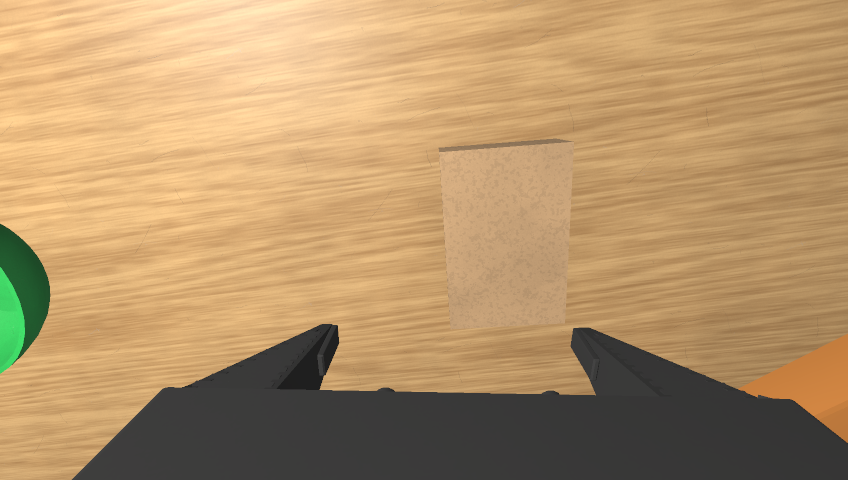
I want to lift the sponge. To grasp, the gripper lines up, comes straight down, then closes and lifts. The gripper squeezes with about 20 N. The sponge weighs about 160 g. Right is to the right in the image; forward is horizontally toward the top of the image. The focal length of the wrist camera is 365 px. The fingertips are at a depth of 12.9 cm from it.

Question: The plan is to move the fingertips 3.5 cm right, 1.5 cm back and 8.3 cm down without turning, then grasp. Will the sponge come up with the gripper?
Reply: Yes

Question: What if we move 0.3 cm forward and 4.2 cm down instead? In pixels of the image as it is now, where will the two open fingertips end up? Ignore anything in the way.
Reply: (361, 276) and (540, 277)

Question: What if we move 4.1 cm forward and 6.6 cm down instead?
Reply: (366, 186) and (534, 186)
